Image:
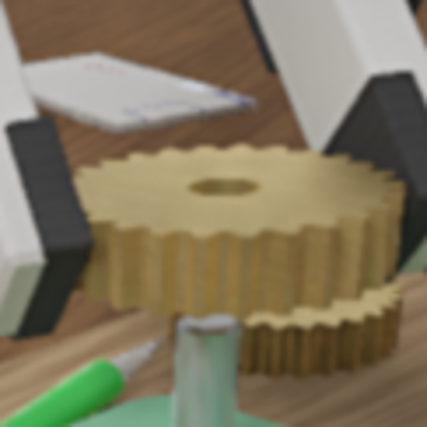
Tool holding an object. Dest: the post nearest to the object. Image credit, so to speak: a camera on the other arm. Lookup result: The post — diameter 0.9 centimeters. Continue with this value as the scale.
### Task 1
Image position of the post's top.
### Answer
[209, 319]

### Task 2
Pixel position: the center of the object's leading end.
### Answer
[219, 264]

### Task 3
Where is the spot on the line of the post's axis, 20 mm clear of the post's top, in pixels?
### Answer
[217, 181]

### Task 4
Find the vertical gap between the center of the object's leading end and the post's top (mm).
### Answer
8.6

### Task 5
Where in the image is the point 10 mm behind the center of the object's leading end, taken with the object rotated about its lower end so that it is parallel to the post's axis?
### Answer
[223, 194]

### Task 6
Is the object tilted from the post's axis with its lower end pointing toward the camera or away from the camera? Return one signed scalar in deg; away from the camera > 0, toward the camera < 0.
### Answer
-0.5

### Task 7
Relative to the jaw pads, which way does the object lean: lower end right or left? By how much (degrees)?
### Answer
0.0°
